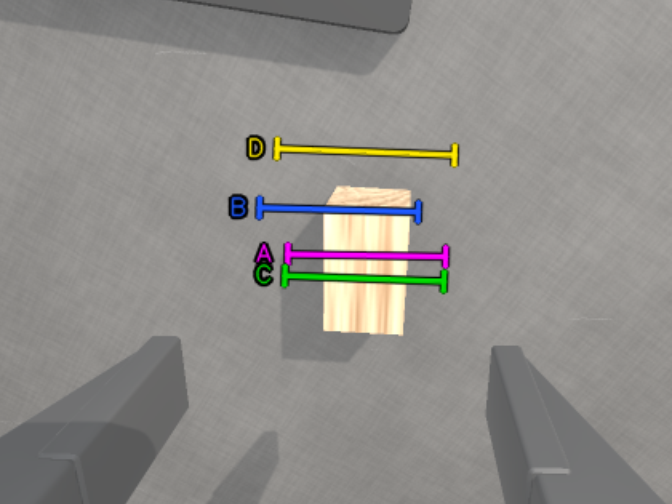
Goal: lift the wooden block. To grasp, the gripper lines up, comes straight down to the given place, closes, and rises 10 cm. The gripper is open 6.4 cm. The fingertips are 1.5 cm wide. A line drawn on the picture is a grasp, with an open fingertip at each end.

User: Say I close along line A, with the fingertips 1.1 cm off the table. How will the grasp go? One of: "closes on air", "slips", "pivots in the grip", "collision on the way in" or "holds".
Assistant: holds
